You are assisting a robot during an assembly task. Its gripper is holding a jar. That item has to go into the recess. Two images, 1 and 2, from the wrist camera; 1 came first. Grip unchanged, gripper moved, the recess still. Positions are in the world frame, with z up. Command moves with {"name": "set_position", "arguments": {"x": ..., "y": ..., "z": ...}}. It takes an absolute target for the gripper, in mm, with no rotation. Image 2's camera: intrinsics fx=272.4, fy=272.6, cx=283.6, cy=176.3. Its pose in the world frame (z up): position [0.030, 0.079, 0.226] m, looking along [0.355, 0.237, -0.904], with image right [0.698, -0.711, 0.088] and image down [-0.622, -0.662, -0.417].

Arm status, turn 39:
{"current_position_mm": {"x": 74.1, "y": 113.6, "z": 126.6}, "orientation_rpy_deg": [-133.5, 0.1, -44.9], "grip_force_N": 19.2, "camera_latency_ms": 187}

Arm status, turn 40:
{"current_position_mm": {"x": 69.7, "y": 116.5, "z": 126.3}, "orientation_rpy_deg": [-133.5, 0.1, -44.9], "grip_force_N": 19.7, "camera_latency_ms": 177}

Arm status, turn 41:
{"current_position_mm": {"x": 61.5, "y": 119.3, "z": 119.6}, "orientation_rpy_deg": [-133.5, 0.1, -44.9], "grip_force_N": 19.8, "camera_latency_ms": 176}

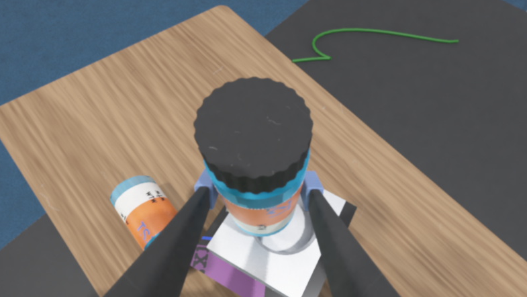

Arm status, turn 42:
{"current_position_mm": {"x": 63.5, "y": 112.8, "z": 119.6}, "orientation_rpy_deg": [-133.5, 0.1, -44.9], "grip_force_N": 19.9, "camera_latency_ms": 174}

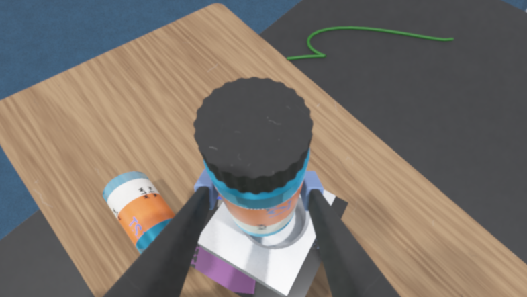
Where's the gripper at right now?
{"x": 63.5, "y": 112.8, "z": 119.6}

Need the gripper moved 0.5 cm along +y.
{"name": "set_position", "arguments": {"x": 63.5, "y": 117.8, "z": 119.6}}

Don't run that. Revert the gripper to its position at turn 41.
{"name": "set_position", "arguments": {"x": 61.5, "y": 119.3, "z": 119.6}}
